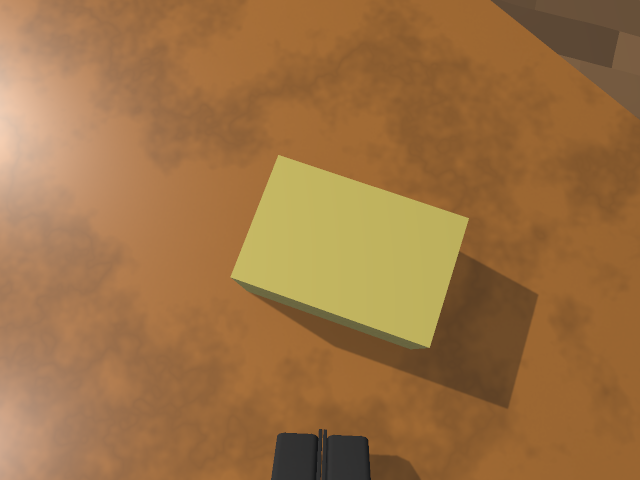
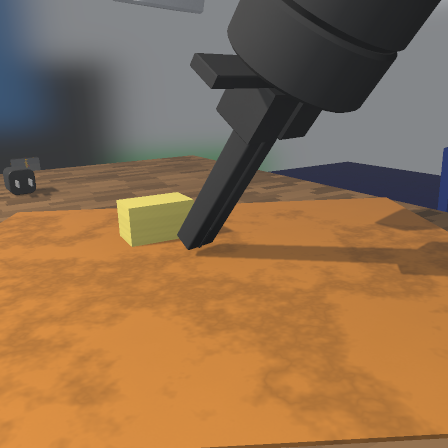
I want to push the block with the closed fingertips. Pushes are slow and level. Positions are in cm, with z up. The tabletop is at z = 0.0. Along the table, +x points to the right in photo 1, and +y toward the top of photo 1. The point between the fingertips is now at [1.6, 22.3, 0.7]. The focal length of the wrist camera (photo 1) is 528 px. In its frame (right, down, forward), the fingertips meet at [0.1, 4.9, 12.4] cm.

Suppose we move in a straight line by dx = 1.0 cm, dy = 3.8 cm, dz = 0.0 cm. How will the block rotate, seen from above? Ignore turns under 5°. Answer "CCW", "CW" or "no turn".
CCW
